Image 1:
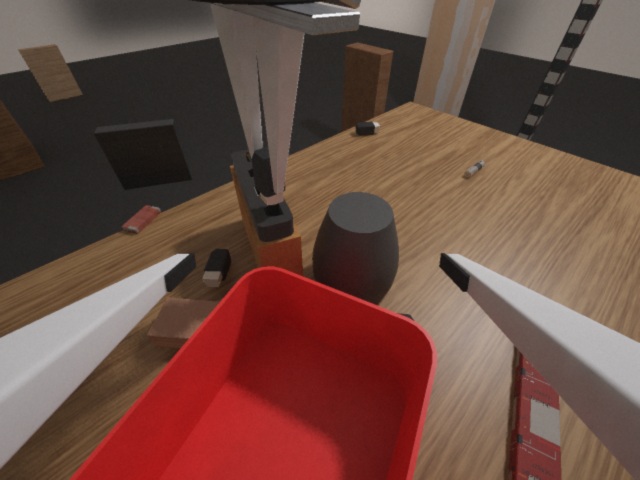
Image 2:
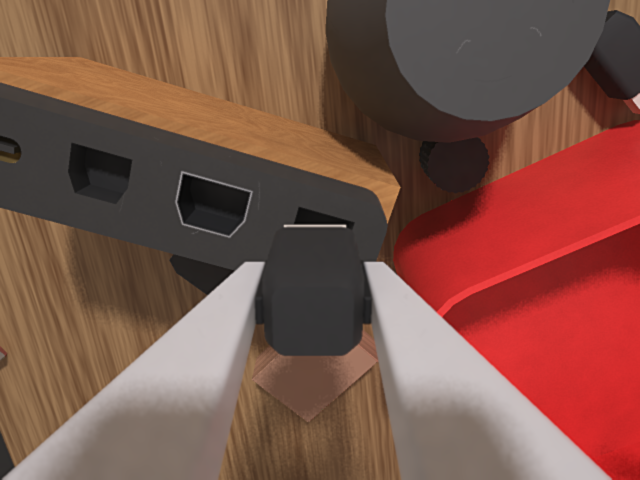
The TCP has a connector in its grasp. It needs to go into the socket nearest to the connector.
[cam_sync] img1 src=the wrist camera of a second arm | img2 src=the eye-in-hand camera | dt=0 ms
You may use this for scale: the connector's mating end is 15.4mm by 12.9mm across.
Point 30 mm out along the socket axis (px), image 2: (319, 283)
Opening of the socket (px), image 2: (320, 236)
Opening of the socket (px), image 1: (273, 210)
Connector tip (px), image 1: (271, 199)
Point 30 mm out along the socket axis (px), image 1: (268, 178)
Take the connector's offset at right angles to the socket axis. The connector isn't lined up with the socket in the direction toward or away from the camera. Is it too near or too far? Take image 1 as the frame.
Too far
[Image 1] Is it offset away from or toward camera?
Away
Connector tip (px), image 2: (315, 249)
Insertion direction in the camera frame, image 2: [0.01, -0.35, 0.94]
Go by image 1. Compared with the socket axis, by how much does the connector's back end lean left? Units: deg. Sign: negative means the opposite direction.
-2
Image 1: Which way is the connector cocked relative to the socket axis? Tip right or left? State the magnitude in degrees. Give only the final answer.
2° left
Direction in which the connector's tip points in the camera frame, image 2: [0.00, -0.31, 0.95]
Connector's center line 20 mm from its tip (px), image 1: (269, 177)
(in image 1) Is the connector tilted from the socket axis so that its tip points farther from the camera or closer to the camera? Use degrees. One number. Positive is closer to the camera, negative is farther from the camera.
0
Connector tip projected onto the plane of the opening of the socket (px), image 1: (272, 209)
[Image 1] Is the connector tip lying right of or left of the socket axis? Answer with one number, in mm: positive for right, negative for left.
0
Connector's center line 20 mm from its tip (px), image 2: (314, 279)
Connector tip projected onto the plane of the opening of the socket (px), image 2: (315, 235)
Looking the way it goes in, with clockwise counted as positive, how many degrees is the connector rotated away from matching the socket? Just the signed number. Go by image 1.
-16
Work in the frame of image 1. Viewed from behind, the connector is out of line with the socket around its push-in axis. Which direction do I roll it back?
Clockwise
